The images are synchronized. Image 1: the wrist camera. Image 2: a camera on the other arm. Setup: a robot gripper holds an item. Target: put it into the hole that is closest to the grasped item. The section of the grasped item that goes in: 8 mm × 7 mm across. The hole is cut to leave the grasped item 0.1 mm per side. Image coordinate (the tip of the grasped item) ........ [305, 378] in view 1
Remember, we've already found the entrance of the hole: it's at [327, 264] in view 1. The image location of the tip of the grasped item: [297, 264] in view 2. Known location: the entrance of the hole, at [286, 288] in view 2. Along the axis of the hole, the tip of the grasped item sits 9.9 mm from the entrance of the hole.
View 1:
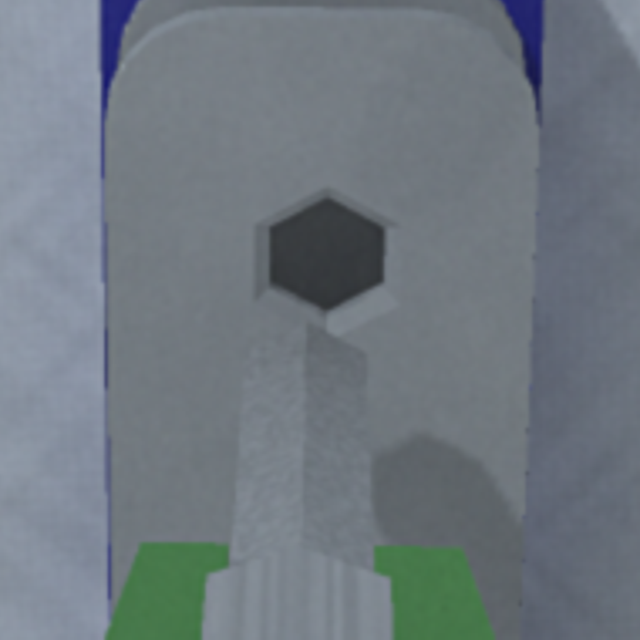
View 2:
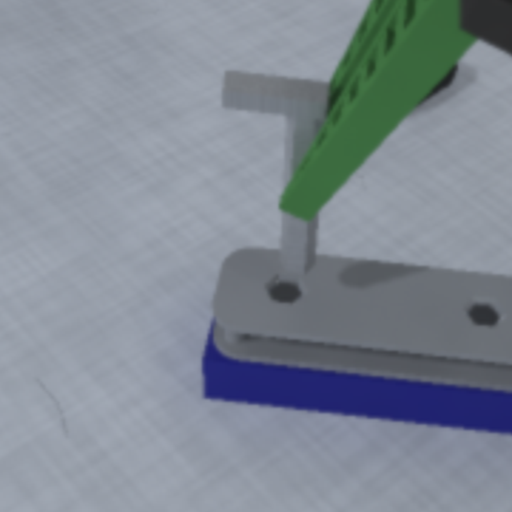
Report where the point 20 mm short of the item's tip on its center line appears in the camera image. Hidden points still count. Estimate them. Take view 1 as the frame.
[301, 579]
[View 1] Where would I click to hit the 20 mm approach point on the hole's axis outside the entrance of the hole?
[329, 428]
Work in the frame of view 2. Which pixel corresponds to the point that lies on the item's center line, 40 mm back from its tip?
[306, 122]
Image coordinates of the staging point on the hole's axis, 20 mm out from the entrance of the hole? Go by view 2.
[288, 226]
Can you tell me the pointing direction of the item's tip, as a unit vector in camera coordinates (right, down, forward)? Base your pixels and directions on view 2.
[-0.07, 0.69, 0.72]
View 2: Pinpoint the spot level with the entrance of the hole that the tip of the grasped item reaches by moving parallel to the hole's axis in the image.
[296, 293]
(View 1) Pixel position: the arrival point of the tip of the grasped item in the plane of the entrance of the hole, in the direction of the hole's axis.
[306, 301]
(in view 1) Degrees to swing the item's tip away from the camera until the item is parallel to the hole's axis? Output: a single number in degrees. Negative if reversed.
1
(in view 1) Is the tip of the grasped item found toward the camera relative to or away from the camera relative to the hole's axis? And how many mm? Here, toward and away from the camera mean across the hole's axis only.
away, 3 mm
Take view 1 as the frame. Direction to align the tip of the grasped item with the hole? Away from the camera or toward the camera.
toward
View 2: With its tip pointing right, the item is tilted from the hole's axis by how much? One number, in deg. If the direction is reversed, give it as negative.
-1
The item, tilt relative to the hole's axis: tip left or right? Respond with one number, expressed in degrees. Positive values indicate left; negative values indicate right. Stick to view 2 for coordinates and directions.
1
